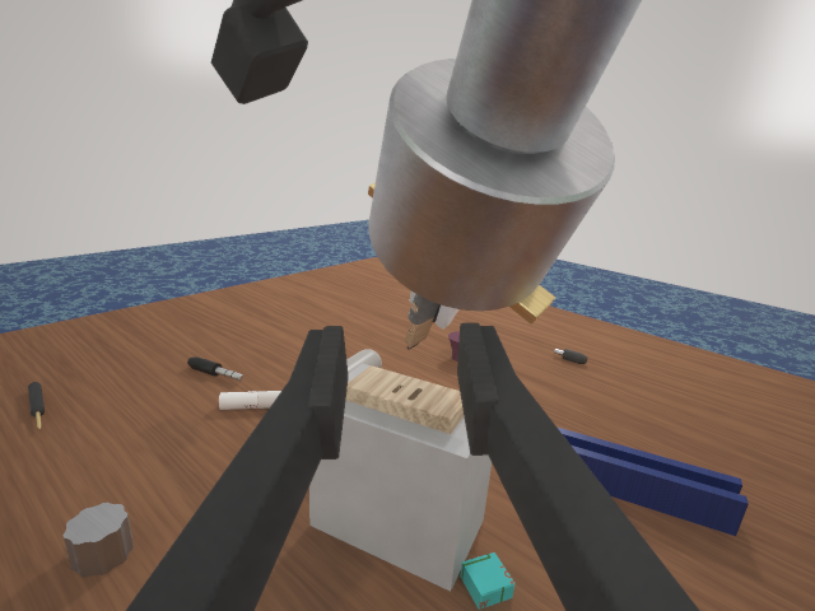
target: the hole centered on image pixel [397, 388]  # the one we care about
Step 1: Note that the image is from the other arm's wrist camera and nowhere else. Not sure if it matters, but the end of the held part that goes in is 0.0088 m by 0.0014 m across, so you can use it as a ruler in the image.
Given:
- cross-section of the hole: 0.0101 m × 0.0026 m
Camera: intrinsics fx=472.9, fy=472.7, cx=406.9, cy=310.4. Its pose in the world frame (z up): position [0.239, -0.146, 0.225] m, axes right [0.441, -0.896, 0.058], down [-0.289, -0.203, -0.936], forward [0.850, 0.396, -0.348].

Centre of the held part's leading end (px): [412, 346]
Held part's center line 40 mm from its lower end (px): [428, 304]
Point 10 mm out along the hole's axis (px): [398, 372]
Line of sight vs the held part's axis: 32.9 deg
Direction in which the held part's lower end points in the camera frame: [-0.19, 0.57, 0.80]
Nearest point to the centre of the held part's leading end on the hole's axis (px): [399, 353]
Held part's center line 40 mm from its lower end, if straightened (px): [417, 277]
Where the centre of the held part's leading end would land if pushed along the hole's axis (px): [410, 381]
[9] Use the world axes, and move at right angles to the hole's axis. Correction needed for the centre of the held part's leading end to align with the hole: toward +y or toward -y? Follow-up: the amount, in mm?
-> +y, 2.2 mm
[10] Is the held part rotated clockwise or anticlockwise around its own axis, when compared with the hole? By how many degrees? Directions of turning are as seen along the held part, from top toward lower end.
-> Hard to tell from this view: probably between 28.0 deg clockwise and 9.0 deg anticlockwise. I'd look again from closer, or from another side.
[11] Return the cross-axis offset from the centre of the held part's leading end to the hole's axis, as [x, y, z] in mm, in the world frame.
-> [-11.7, 2.2, 0.0]
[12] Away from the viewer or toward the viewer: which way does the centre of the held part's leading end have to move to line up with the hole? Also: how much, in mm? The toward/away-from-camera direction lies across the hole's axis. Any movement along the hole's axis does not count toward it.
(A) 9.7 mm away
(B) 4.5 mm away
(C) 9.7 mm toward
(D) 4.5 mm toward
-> C
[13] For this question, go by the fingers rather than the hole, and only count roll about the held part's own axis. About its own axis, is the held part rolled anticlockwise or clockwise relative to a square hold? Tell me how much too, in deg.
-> Unclear from this view: somewhere between 17.0 deg clockwise and 20.0 deg anticlockwise. I'd look again from closer, or from another side.
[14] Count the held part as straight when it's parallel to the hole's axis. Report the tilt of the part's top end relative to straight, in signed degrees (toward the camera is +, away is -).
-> +33.7°
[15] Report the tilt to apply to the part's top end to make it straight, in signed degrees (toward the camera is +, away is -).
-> -33.7°
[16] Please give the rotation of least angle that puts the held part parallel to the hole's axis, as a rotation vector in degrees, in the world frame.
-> [-22, 26, 0]
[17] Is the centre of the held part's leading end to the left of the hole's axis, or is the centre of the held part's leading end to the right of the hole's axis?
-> Right
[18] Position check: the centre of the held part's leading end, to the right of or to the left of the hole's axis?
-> Right
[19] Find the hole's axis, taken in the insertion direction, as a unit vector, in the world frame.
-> [0.00, 0.00, -1.00]
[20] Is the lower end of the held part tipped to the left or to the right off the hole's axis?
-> Left
